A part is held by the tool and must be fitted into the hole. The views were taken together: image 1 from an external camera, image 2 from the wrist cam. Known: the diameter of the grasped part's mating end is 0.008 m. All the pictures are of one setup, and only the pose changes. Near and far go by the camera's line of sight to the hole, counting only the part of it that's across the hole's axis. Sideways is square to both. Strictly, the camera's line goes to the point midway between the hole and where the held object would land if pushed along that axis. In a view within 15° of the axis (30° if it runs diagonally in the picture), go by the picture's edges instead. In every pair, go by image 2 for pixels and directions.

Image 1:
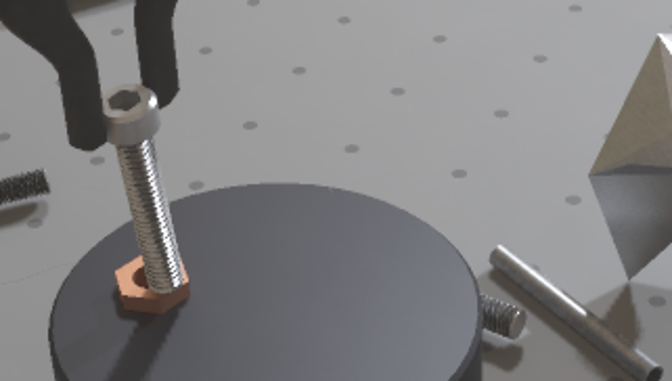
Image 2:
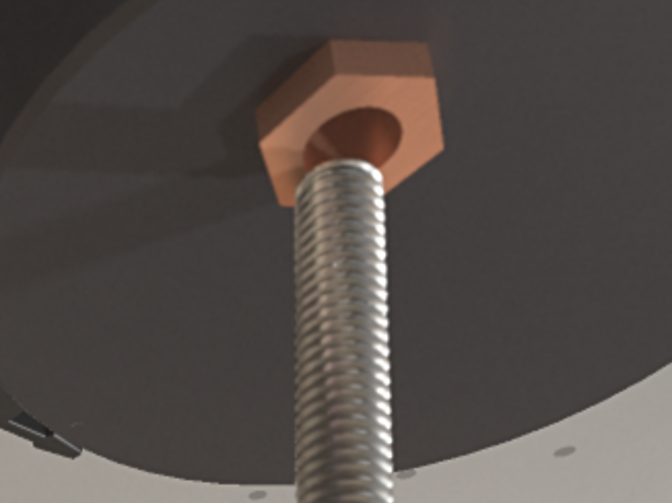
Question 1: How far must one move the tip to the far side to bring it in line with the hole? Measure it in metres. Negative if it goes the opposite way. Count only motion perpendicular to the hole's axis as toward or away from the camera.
-0.004

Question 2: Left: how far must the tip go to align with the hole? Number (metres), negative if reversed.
-0.002

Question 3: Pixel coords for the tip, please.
(338, 188)

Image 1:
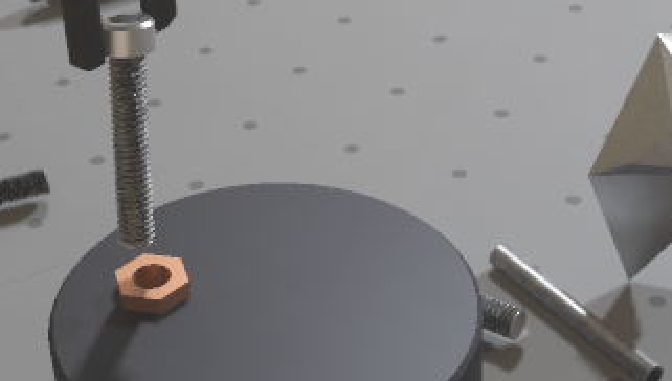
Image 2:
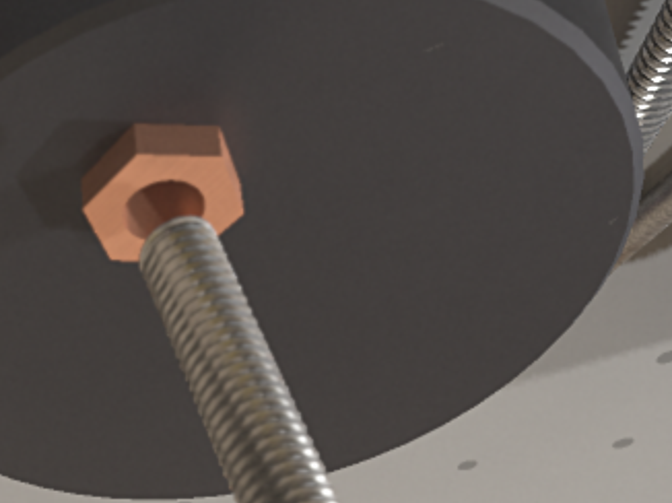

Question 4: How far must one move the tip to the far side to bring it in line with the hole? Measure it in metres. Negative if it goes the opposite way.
0.003

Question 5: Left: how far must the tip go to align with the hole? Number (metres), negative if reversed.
0.001

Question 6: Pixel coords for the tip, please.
(175, 247)

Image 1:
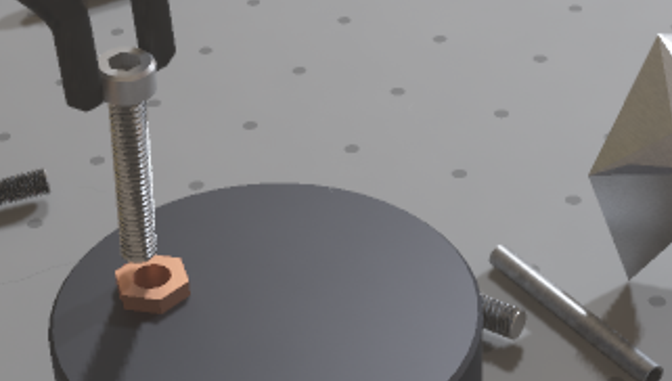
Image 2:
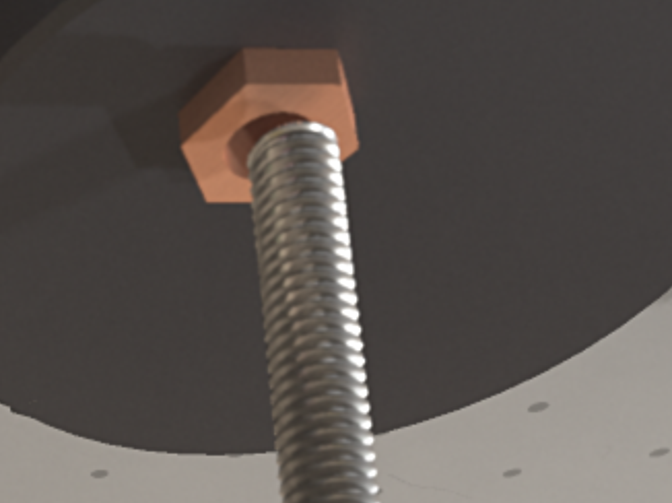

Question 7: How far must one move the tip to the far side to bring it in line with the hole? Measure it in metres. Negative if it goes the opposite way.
0.004

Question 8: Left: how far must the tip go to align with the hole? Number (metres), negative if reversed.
0.002

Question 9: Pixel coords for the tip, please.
(292, 150)

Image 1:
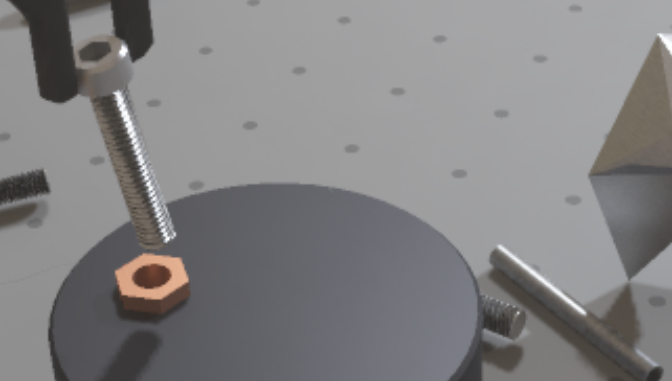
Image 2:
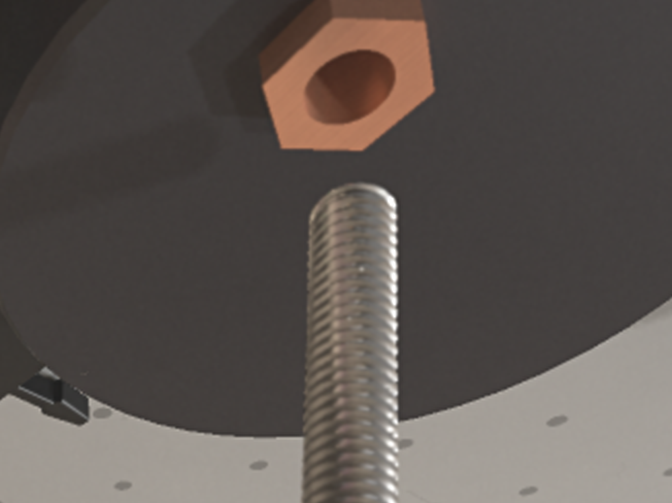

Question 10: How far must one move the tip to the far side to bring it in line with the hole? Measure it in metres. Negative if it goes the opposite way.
-0.003

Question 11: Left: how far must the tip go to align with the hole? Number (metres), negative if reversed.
-0.002

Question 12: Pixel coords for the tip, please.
(352, 213)

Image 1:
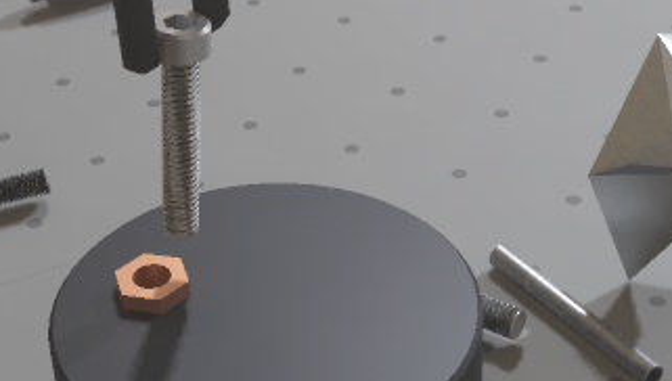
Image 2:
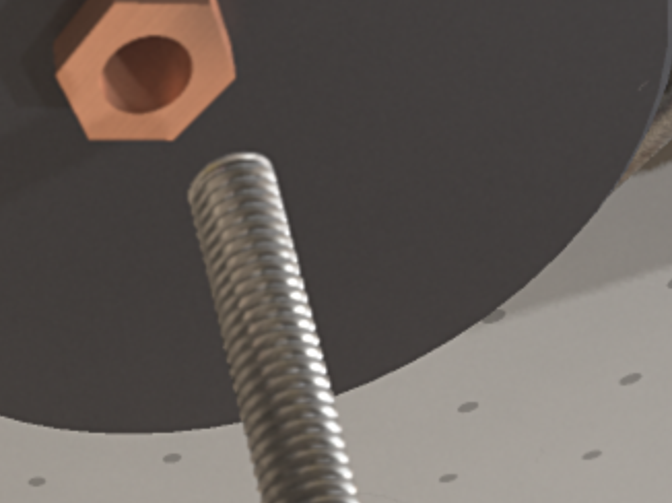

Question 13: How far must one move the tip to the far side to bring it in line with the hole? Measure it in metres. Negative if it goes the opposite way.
-0.005

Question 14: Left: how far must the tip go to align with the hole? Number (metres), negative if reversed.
0.006

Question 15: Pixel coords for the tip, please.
(230, 181)

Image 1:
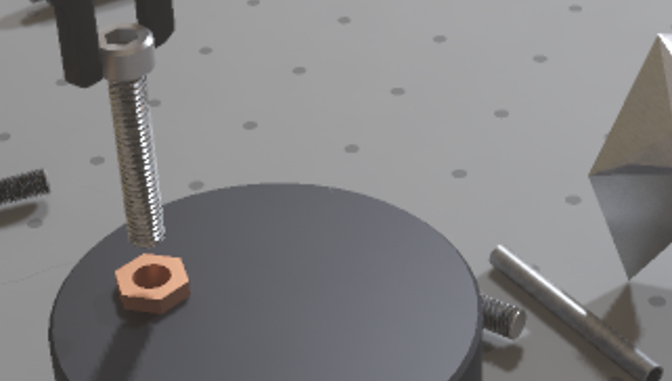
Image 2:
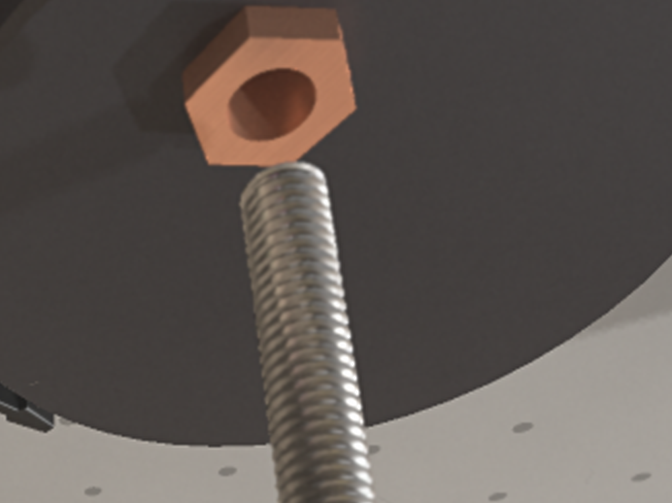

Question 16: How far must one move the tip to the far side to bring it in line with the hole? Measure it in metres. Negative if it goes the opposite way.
0.000

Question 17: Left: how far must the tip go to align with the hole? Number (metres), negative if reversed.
0.000

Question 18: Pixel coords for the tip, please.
(282, 191)
